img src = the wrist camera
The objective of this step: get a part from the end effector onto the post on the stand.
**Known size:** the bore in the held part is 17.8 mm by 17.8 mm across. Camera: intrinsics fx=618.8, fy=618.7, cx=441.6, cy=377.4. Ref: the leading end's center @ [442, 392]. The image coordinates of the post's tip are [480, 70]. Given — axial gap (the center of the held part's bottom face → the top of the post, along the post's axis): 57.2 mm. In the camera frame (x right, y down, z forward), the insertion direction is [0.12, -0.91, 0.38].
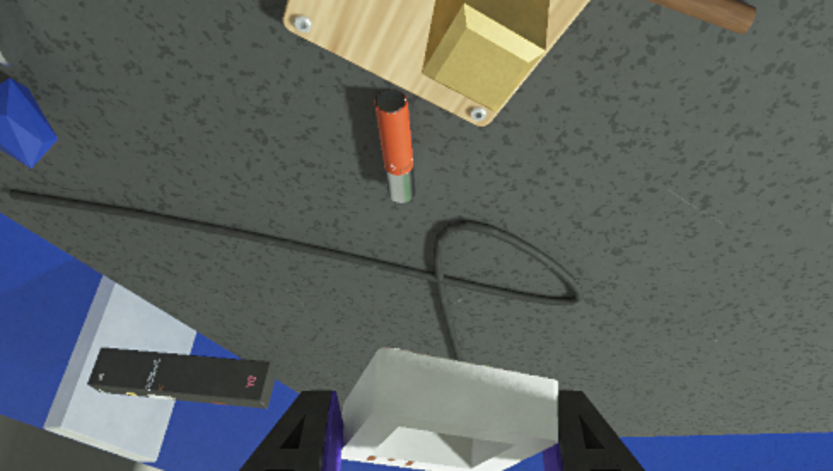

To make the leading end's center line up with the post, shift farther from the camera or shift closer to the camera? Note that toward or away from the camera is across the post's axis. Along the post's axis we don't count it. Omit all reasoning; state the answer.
Closer

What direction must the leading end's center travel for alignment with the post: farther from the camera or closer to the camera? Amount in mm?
Closer, 11.6 mm

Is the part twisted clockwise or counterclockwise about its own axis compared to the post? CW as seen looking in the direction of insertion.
Counterclockwise

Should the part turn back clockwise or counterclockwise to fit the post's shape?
clockwise

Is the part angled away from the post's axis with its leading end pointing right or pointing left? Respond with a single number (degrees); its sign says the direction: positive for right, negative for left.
-4.0

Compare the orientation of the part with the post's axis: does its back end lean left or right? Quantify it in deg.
Right, 4.0°

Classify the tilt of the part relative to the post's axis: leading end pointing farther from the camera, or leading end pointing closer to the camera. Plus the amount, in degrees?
Closer, 1.0°

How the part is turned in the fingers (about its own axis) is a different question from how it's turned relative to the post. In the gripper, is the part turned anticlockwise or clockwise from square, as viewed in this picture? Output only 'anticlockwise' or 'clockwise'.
clockwise

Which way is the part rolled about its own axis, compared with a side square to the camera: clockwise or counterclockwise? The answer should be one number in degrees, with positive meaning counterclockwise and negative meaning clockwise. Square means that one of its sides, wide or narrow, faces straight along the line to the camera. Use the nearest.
-18.1

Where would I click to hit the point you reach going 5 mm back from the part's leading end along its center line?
[440, 422]

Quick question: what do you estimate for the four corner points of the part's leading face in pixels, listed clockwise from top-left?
[379, 344], [560, 378], [487, 427], [342, 404]

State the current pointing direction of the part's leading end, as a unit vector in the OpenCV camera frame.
[0.05, -0.93, 0.37]

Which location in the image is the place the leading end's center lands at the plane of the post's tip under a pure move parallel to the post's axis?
[478, 121]

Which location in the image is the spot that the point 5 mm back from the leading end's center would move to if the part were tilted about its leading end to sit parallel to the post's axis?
[438, 422]
